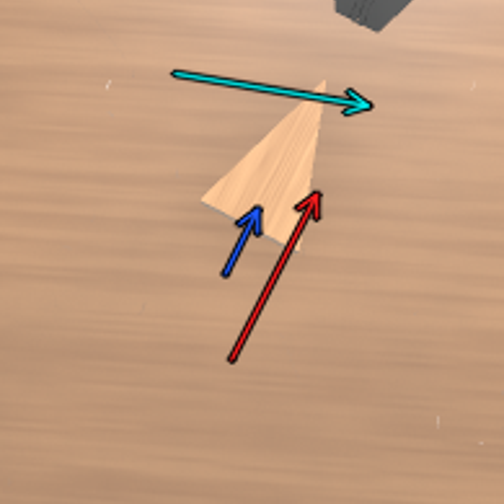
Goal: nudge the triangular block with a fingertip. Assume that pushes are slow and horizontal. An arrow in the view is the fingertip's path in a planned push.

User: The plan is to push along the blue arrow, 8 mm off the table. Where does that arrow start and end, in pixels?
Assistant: From (225, 274) to (257, 209)

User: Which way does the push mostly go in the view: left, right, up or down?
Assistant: up

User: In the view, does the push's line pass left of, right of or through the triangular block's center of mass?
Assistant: Through it

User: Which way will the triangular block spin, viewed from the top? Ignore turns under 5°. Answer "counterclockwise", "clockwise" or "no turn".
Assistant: no turn
